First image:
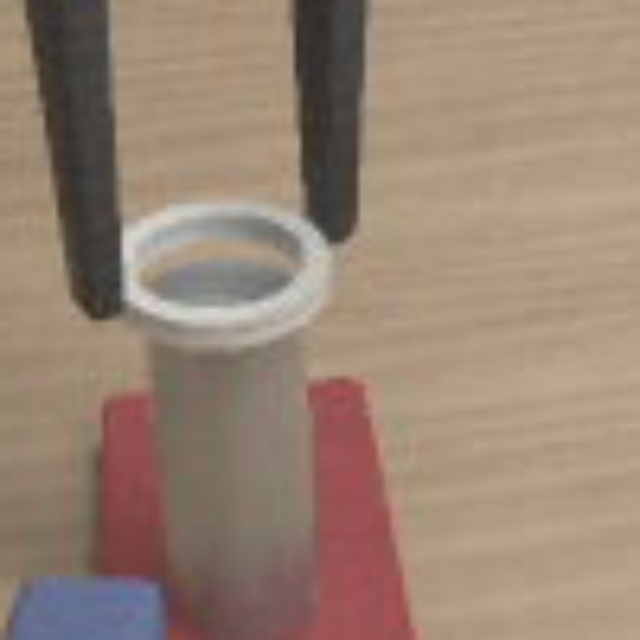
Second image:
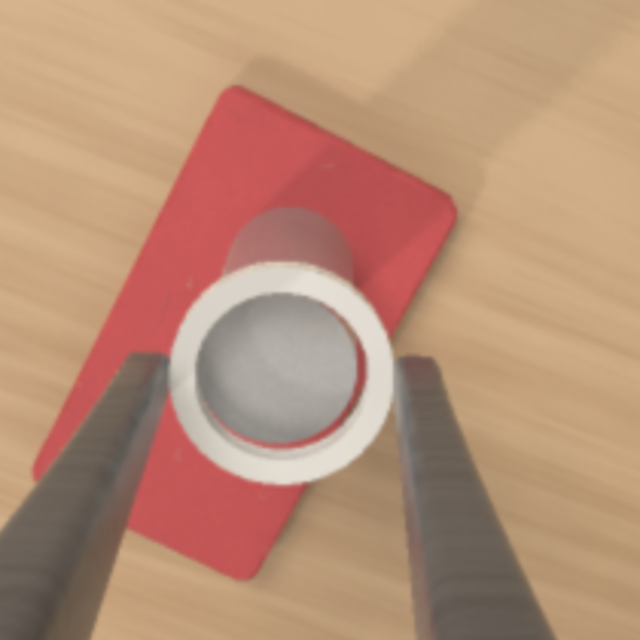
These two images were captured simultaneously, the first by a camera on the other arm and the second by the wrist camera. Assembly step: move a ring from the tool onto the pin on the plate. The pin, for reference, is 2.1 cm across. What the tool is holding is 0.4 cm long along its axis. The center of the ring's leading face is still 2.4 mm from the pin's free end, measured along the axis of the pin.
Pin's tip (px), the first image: [223, 297]
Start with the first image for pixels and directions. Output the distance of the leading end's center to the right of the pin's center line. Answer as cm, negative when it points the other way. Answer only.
-0.04
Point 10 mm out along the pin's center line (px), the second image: [272, 395]
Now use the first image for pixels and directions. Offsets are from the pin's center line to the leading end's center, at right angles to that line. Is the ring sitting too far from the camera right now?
No
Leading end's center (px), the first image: [219, 286]
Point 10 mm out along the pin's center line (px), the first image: [219, 229]
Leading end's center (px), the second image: [282, 368]
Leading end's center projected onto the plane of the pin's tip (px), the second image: [283, 362]
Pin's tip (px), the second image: [276, 368]
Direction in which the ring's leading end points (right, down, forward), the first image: [0.02, 0.86, 0.52]
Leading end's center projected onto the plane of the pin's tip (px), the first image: [220, 302]
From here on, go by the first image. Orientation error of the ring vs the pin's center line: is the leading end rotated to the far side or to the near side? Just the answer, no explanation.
Far side
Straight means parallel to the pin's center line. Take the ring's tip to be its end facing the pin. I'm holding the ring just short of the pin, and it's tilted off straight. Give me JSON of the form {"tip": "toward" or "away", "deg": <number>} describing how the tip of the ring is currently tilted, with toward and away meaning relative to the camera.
{"tip": "away", "deg": 4}
